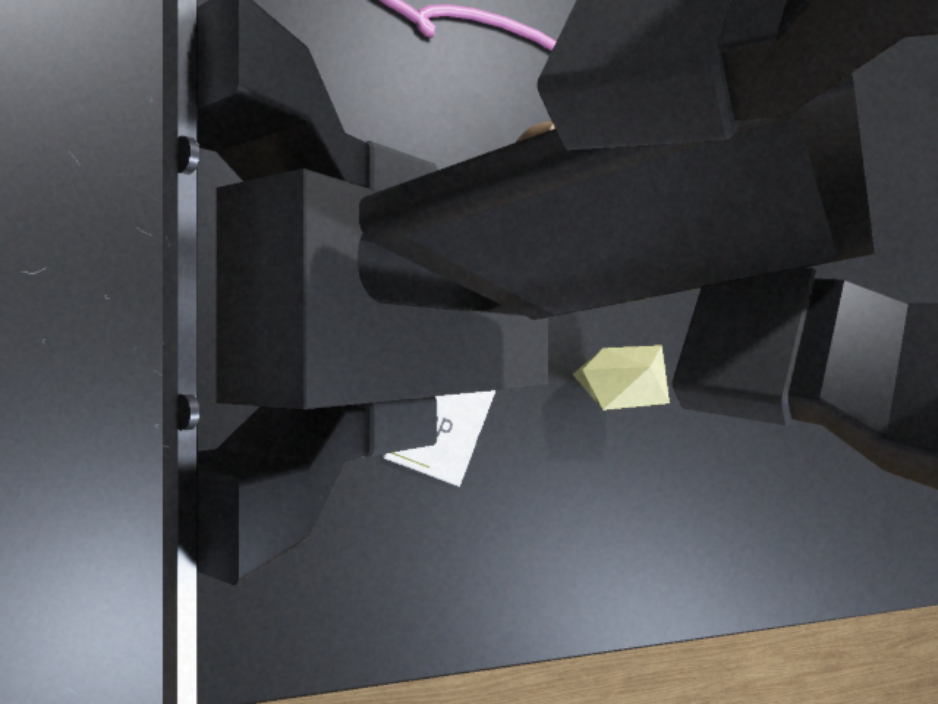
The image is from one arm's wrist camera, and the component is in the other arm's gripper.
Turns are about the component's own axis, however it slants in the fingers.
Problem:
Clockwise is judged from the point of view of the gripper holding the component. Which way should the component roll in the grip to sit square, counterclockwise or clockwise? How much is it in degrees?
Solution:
Clockwise, 20.1°

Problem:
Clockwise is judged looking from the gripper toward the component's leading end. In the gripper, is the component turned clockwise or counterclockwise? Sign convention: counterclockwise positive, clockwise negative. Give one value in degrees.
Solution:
20.1
